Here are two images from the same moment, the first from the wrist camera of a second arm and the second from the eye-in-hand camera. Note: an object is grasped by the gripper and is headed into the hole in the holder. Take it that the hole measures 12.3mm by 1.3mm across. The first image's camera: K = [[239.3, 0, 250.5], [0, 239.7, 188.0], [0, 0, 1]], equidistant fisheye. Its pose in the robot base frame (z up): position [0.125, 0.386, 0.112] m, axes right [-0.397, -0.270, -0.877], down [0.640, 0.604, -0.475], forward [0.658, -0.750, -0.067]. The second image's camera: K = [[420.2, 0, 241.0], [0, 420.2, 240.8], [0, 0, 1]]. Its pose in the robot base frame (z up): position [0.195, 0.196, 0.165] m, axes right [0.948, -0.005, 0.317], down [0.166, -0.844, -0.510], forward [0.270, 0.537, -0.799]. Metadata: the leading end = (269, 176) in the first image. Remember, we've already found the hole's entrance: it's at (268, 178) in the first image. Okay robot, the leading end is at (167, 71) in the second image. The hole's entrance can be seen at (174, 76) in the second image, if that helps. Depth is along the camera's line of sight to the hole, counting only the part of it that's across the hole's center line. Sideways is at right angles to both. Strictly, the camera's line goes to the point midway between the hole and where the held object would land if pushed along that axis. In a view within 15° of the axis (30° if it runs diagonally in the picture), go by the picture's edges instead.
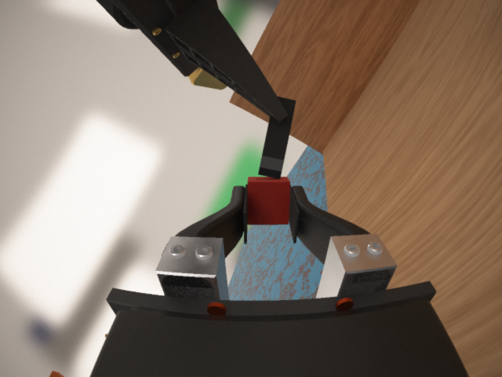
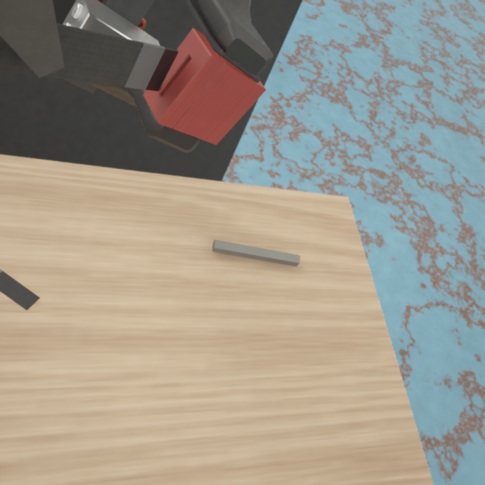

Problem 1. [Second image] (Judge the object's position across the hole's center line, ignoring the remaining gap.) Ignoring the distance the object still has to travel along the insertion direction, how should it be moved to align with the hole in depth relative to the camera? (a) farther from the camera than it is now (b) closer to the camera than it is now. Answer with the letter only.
b
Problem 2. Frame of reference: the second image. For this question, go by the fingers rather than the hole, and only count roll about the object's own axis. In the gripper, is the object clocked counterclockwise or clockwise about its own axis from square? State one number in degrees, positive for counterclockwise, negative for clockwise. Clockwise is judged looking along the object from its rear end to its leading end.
0
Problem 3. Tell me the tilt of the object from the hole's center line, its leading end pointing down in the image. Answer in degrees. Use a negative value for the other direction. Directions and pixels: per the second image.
-13
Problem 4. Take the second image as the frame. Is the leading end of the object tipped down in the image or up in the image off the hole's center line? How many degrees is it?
13° up
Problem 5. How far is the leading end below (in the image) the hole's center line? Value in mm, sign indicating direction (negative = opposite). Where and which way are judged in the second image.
0
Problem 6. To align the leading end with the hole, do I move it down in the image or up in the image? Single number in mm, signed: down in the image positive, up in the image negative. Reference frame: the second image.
0
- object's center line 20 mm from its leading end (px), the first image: (276, 138)
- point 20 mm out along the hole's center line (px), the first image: (268, 140)
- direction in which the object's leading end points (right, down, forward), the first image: [-0.20, 0.97, 0.15]
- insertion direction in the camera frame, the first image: [0.01, 0.97, 0.26]
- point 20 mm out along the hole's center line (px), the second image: (105, 41)
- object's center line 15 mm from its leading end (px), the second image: (113, 62)
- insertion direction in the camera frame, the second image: [0.59, 0.05, 0.81]
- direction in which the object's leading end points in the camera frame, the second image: [0.66, -0.16, 0.73]
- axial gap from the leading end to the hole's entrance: 1 mm
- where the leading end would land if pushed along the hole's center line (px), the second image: (171, 73)
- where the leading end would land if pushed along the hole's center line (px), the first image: (269, 179)
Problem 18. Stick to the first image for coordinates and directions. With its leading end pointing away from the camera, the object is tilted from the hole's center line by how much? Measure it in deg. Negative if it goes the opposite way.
-7
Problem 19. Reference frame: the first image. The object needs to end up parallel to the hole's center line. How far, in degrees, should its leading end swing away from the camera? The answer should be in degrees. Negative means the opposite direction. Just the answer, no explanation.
7
